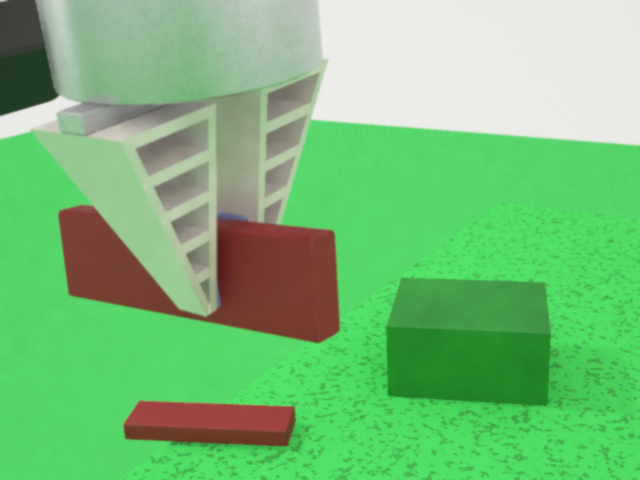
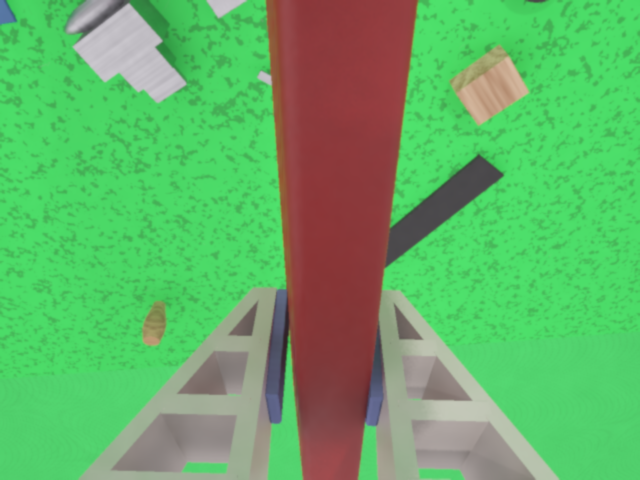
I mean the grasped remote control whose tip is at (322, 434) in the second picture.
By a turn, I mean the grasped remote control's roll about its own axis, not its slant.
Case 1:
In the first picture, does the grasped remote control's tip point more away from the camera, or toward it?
Toward
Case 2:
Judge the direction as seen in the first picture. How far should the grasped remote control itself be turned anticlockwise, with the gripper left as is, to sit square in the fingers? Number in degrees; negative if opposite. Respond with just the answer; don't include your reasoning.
9
